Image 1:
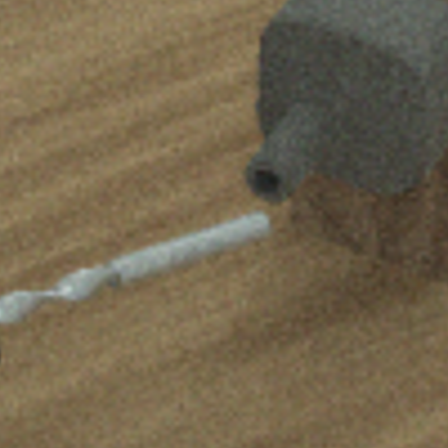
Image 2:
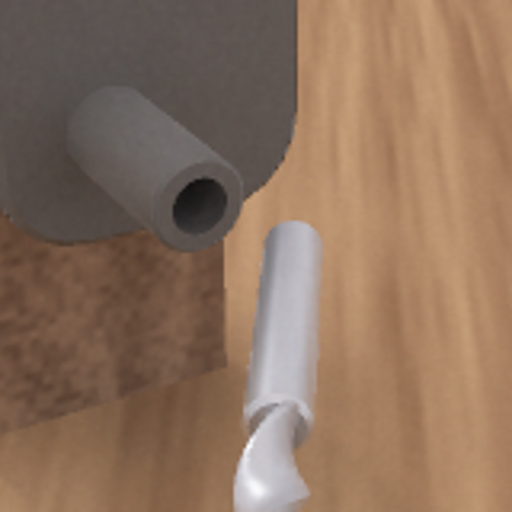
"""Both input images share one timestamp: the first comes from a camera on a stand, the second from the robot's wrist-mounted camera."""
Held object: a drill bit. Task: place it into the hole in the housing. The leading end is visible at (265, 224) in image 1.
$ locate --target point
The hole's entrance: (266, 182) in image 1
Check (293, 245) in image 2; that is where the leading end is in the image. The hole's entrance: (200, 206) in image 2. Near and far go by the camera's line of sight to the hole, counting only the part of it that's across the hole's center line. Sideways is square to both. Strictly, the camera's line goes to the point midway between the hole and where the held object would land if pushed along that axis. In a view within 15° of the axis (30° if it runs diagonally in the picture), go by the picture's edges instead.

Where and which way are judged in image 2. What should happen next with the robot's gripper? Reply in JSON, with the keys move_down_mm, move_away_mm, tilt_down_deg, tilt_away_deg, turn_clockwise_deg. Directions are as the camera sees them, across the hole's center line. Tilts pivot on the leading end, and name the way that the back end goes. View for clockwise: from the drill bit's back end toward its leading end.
{"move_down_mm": 2.7, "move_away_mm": -3.7, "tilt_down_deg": -21, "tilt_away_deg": 25, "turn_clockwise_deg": 0}
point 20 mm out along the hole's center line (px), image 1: (215, 246)
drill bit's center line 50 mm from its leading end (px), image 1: (12, 308)
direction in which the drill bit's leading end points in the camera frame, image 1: [0.84, -0.25, 0.47]
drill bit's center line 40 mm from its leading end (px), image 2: (271, 496)
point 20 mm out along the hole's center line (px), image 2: (309, 299)
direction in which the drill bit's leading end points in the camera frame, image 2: [0.03, -0.46, 0.89]
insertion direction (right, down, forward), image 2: [-0.51, -0.43, 0.75]
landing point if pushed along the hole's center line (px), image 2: (243, 204)
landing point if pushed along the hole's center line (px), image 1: (288, 194)

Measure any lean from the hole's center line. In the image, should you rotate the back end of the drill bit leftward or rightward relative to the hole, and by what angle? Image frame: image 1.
Rightward, 30°

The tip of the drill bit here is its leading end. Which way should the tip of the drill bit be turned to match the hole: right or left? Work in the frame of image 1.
Left
